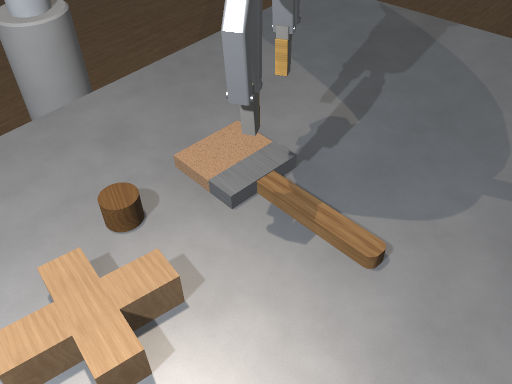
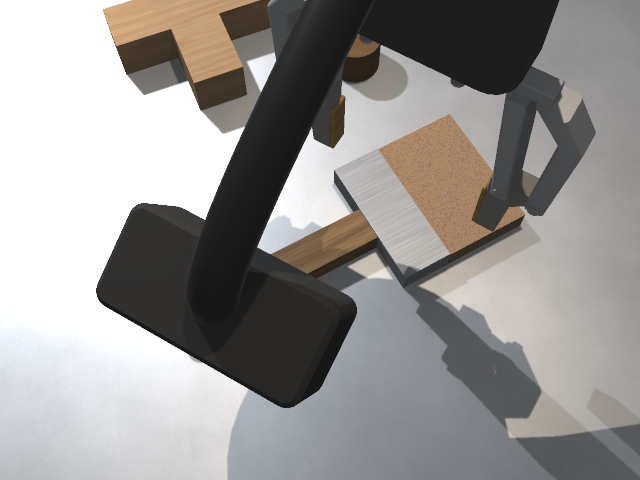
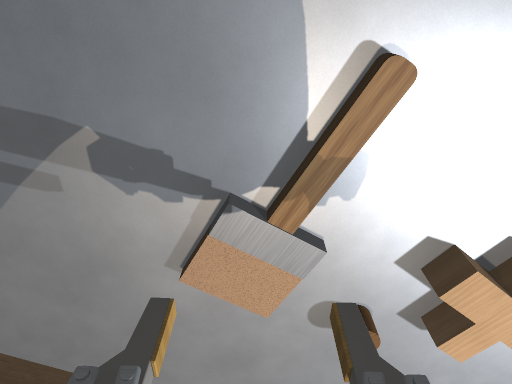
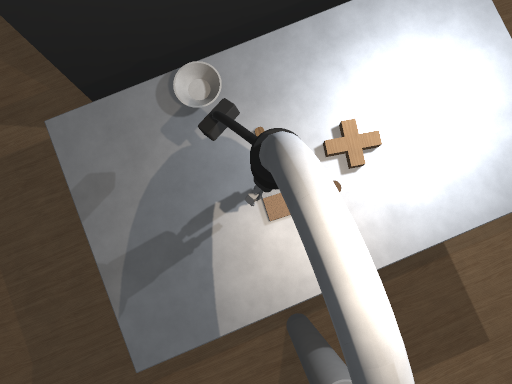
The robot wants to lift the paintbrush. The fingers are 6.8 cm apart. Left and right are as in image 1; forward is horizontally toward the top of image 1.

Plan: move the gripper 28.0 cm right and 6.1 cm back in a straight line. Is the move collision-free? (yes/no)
yes
